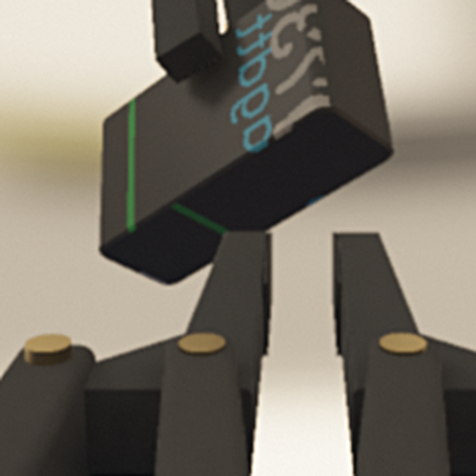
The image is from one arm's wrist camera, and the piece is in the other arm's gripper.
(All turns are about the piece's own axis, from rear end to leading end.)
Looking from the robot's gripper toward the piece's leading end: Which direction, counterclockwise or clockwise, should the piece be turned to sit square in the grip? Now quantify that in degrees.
9.8 degrees counterclockwise
